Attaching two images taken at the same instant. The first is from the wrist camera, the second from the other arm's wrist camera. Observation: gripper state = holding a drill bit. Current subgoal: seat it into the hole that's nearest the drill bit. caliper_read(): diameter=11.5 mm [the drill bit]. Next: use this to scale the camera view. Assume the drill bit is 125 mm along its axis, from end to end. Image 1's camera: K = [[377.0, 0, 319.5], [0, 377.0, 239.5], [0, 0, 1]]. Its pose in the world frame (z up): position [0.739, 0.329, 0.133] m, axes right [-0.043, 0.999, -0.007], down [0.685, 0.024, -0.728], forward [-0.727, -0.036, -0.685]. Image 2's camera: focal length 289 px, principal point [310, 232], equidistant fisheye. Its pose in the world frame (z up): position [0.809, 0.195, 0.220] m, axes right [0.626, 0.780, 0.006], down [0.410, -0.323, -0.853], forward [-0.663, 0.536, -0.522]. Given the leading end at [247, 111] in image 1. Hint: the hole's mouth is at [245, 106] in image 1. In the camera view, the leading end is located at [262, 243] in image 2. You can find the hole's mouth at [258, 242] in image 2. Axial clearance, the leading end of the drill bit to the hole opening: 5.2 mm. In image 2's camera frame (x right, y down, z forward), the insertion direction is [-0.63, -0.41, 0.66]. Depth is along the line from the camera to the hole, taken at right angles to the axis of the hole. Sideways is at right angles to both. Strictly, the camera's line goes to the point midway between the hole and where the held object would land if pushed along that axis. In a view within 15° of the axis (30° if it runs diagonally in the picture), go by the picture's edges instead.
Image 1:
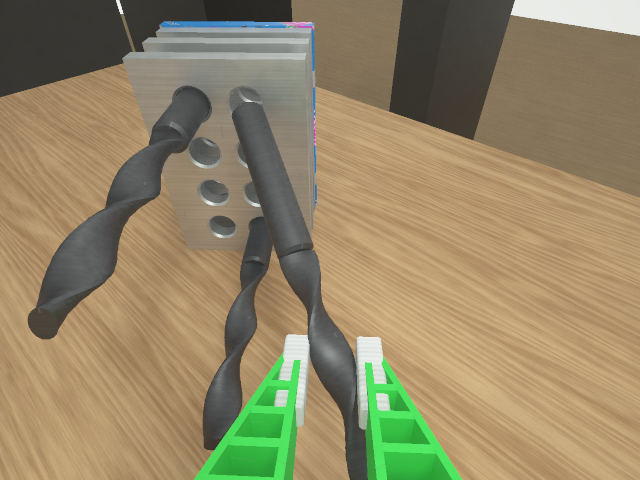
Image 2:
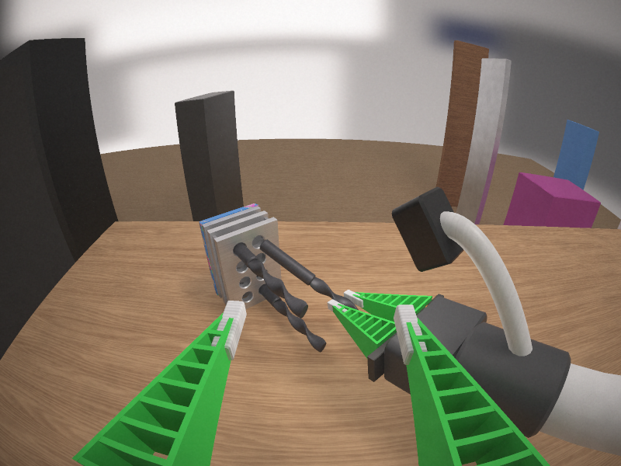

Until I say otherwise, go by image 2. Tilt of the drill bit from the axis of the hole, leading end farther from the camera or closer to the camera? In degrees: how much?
33° closer
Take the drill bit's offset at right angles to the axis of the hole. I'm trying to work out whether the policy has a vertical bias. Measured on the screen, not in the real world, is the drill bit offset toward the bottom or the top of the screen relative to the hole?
Top
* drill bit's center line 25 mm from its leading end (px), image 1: [267, 170]
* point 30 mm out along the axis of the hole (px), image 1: [227, 148]
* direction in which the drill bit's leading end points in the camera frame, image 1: [-0.33, -0.88, 0.34]
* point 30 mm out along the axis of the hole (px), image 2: [276, 257]
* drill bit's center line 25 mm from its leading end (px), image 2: [284, 260]
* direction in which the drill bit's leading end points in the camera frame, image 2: [-0.80, -0.58, 0.14]
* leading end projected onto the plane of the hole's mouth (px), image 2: [260, 241]
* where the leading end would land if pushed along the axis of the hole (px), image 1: [249, 105]
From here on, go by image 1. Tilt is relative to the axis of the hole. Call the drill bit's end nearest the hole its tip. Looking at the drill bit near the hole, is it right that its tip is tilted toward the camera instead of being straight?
Yes
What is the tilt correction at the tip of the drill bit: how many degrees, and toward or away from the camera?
12° away from the camera
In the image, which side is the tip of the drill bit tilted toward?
Left
